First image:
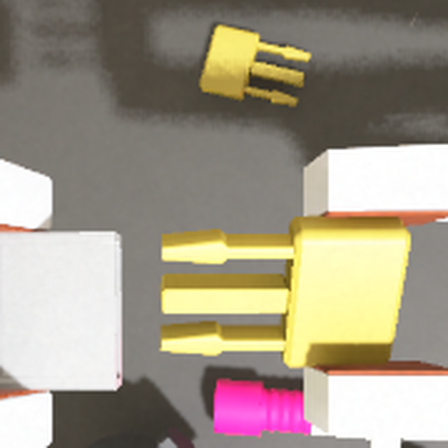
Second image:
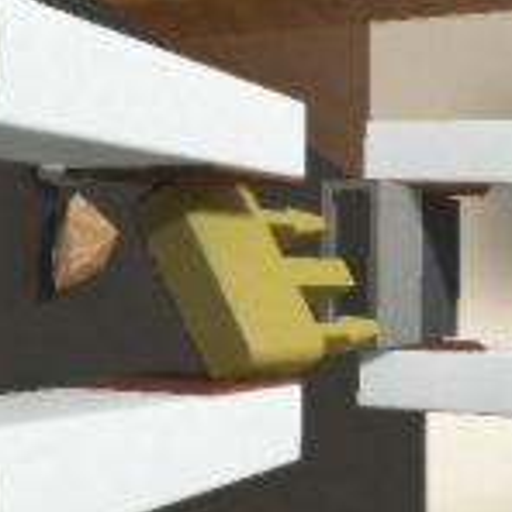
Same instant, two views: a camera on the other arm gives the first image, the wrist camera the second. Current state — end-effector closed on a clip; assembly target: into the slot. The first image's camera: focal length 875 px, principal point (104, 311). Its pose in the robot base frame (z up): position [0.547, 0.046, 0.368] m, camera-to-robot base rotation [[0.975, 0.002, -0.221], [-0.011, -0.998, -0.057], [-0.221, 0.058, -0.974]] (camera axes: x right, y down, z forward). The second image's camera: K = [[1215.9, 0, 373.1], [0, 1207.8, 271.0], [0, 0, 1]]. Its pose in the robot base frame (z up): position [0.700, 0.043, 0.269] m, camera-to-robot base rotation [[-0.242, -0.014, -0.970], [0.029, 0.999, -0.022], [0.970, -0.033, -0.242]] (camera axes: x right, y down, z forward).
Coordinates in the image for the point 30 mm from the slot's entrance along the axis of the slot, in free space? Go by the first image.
(295, 309)

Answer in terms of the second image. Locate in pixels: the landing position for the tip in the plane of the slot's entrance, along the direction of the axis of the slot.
(353, 282)

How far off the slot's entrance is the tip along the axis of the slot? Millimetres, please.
7.5 mm

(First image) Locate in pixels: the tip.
(161, 293)

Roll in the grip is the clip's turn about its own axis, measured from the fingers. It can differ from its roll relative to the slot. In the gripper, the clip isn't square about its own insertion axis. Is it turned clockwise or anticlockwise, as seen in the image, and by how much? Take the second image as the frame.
anticlockwise, 30.0°

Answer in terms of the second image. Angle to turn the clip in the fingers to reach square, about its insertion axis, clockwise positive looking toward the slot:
+30.0°

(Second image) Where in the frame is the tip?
(336, 282)

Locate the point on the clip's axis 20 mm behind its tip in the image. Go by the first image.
(279, 293)

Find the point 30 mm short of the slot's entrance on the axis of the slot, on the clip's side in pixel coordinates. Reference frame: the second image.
(269, 260)

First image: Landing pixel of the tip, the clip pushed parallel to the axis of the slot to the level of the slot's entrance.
(117, 293)

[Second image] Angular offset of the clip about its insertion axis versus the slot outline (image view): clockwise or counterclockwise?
counterclockwise

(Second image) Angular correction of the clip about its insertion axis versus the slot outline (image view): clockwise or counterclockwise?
clockwise

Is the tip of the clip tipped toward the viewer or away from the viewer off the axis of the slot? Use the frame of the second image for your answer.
toward

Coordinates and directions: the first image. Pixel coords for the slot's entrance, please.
(118, 310)

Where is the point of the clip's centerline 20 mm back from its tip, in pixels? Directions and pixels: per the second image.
(270, 281)

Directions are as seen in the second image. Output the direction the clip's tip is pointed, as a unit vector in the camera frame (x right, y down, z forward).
[0.42, 0.01, 0.91]

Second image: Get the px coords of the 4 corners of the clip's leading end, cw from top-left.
(293, 233), (321, 215), (380, 331), (350, 349)

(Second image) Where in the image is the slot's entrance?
(349, 263)
